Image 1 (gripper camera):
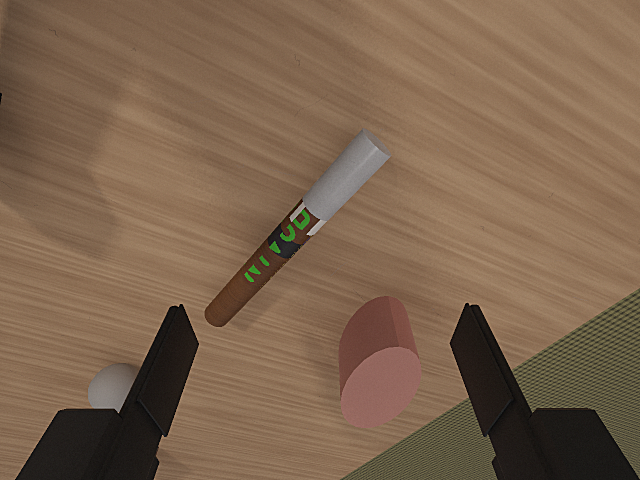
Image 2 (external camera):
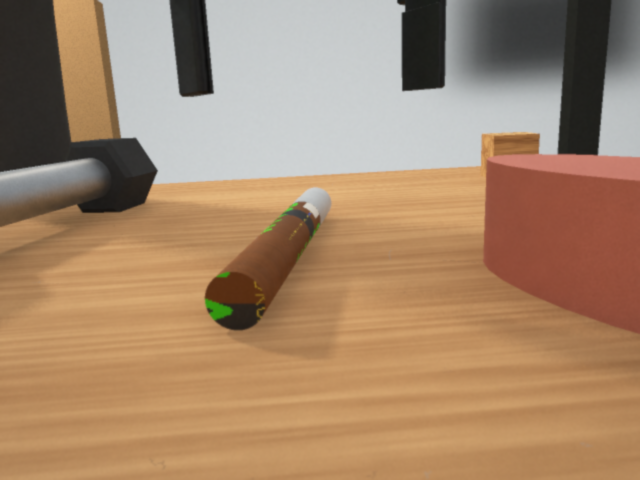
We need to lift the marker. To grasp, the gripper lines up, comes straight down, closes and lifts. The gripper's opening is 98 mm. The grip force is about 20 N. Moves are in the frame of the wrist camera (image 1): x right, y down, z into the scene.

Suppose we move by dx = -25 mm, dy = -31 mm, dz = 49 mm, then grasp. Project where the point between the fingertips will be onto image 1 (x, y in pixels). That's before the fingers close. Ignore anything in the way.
(274, 240)

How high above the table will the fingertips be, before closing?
4 mm

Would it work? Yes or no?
Yes

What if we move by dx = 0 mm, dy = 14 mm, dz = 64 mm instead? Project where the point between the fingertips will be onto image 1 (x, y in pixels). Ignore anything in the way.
(322, 319)

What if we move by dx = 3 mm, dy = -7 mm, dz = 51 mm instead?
(327, 286)
